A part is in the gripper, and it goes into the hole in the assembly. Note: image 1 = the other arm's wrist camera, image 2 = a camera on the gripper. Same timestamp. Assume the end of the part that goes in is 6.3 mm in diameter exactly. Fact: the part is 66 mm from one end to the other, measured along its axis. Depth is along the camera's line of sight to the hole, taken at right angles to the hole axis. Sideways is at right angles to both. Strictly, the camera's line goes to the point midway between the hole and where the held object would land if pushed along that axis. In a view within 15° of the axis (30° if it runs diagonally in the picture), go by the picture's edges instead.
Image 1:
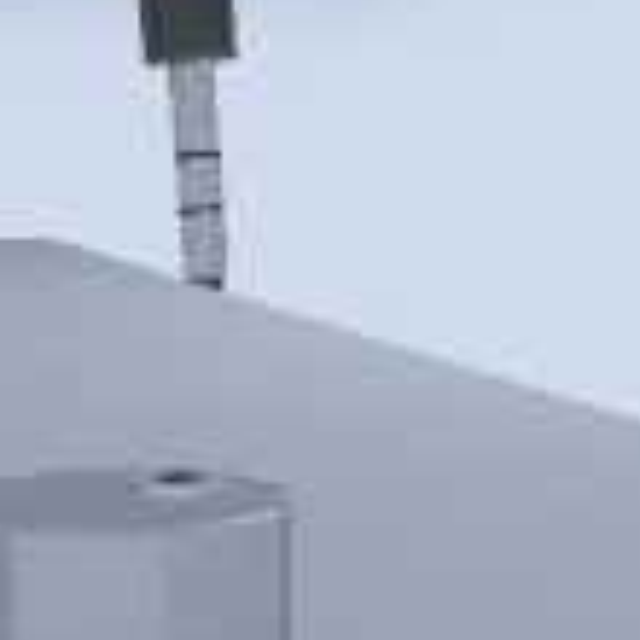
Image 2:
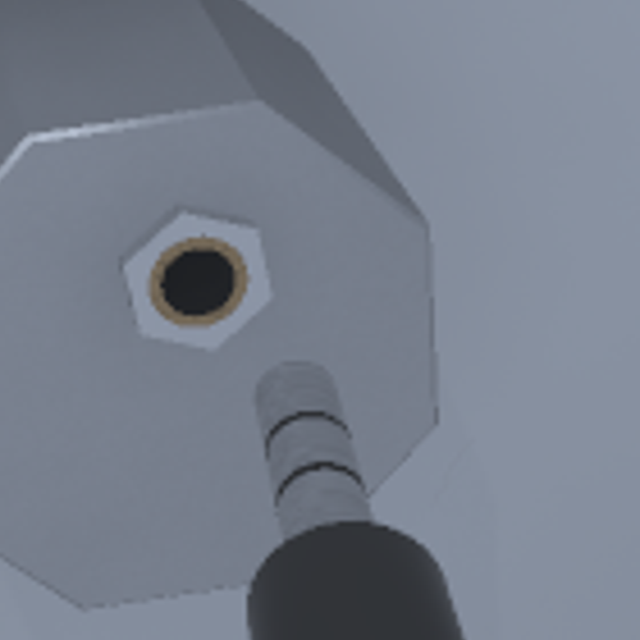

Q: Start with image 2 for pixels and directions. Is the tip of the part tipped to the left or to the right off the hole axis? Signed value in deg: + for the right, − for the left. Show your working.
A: Tip at (294, 391)
30 mm back along its center line: (347, 607)
If it were straight, that would be at (399, 606)
The difference has a component of 48.2 px to the left
At about 15.45 px/mm, that's 48.2 / 15.45 = 3.1 mm
Its tail end leans asin(3.1 / 30) = 6° that way, so its tip points to the right
=> 6
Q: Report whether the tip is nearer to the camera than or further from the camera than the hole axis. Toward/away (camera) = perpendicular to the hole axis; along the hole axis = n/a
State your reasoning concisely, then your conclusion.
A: Image 2: tip at (294, 391), hole at (198, 282)
Image 1: tip at (206, 279), hole at (179, 477)
Let g be the gap along the axis, d the offset away from image 2's camera, and s the offset to the right in image 2
s ≈ 3.3 mm
In image 2 it looks 10.6 mm out along the axis: 0.47 g + 0.88 d - 0.01 s = 10.6
In image 1 it looks 27.9 mm out along the axis: 0.98 g - 0.15 d - 0.1 s = 27.9
Solving: g = 28.3 mm, d = -3.1 mm
=> Nearer
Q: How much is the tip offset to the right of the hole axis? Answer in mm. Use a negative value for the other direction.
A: 3.3
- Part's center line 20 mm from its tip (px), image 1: (195, 134)
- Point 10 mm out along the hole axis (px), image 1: (178, 408)
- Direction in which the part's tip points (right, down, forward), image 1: [0.08, 0.98, 0.16]
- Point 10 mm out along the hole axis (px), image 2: (221, 332)
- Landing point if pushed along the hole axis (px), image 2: (220, 240)
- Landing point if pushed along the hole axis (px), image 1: (208, 476)
